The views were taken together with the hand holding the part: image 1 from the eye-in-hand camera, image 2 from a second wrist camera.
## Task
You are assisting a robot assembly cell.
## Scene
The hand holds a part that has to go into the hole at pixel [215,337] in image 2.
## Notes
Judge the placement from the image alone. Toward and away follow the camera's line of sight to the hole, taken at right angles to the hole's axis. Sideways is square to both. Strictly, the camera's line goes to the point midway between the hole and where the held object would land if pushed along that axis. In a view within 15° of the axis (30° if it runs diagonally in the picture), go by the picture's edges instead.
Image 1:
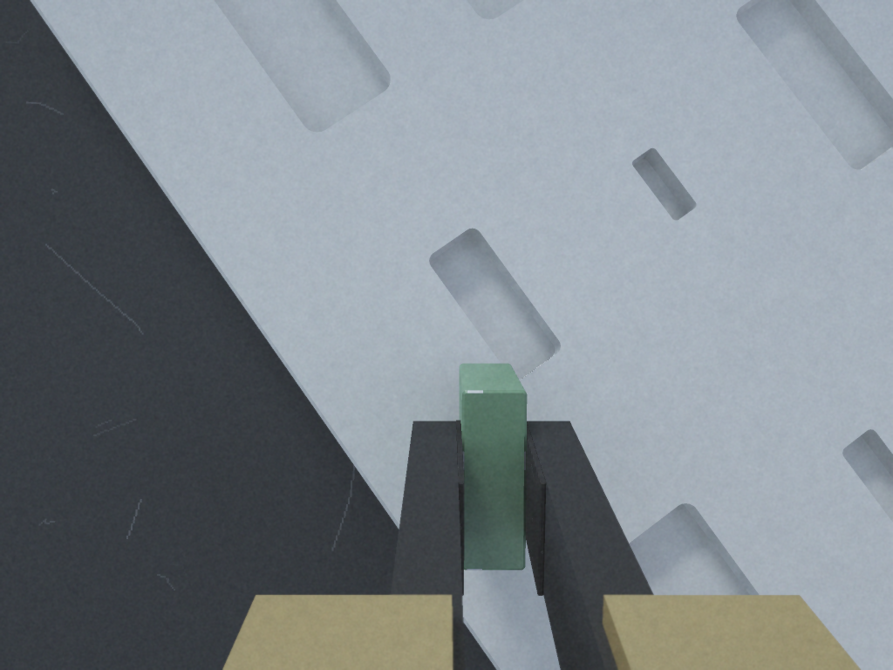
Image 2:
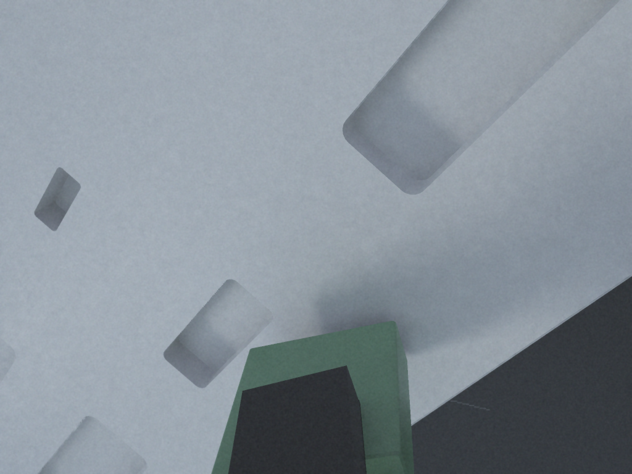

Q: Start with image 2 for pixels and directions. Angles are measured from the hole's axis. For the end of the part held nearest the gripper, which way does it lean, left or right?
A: right

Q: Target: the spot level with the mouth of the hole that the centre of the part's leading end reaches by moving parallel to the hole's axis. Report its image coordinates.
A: (334, 341)

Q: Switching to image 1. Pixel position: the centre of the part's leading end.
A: (485, 437)

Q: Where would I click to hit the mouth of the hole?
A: (494, 303)

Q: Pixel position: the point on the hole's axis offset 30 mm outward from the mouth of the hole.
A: (516, 270)

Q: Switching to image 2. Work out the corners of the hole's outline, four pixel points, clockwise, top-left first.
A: (230, 275), (276, 316), (201, 390), (160, 355)

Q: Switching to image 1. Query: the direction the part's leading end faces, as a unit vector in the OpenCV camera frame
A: [0.00, -0.10, 1.00]

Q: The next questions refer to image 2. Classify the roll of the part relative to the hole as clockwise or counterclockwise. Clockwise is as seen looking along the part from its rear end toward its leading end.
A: Clockwise

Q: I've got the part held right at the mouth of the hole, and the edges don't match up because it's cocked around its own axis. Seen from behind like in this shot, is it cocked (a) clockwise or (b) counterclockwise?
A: a

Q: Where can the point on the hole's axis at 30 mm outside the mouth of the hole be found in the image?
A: (126, 446)

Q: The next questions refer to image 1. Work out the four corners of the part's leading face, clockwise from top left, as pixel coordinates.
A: (459, 363), (511, 363), (510, 510), (458, 510)

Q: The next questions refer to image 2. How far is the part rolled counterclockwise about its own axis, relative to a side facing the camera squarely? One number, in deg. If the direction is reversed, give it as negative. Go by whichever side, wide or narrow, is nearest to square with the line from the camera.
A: 22

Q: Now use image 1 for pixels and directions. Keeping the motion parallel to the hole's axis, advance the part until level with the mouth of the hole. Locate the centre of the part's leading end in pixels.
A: (482, 437)

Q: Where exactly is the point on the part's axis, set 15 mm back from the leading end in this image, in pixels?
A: (489, 457)

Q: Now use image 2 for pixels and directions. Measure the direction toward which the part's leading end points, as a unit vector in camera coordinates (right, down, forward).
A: [0.09, -0.44, 0.89]

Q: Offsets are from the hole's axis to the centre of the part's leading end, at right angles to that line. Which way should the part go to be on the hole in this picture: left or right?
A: left

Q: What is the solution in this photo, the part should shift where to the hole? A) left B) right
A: A

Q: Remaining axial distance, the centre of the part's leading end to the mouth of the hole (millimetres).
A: 4.2 mm

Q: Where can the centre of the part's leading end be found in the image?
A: (327, 355)

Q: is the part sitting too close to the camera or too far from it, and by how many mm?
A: too close to the camera, 16.0 mm

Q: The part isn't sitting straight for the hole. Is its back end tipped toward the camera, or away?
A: Toward

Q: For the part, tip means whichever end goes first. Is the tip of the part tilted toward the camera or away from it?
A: away

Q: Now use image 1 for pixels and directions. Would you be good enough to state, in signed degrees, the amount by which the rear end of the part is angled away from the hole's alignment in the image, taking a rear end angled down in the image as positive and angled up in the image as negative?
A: +13°
